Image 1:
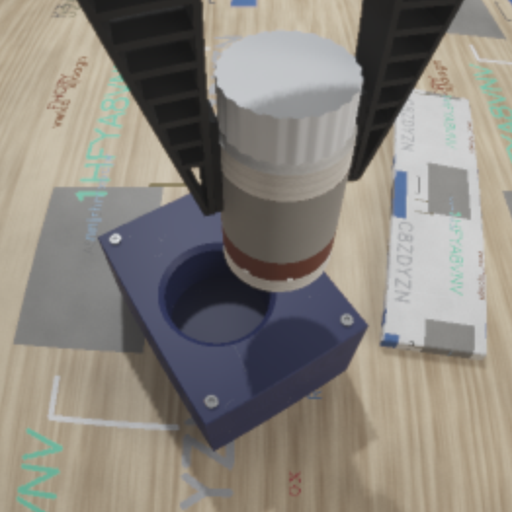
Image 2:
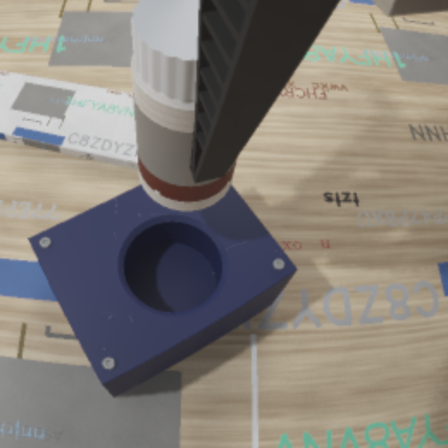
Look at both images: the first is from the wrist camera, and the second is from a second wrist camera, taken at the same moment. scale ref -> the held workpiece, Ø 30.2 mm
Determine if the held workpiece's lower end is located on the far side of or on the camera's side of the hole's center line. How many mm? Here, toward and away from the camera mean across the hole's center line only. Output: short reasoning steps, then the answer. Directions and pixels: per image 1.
Image 1: lower end at (277,248), hole at (216,291)
Image 2: lower end at (185,172), hole at (173,263)
Let g be the gap along the axis, d the offset away from image 1's camera, and s the offset to the right in image 1
s ≈ 18.6 mm
In image 1 it looks 10.4 mm out along the axis: 0.47 g + 0.88 d - 0.1 s = 10.4
In image 2 it looks 1.7 mm across the axis (right is positive): -1.0 d - 0.07 s = 1.7
Solving: g = 31.7 mm, d = -3.0 mm
Answer: 3.0 mm to the camera's side
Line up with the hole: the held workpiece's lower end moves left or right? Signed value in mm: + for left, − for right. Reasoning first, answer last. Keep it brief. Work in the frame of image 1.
Lower end at (277,248), hole at (216,291)
Gap along the axis ≈ 31.4 mm
Pushed straight in, it lands at (272,299)
Its miss has a component of 55.8 px right
Scale that way ≈ 2.99 px/mm
Offset = 55.8 / 2.99 = 18.7 mm
Answer: 18.7
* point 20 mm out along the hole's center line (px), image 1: (213,260)
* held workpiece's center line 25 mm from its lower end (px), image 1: (281,192)
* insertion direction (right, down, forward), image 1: [0.00, 0.61, 0.79]
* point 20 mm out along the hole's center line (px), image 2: (175,240)
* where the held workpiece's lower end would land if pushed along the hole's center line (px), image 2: (181,218)
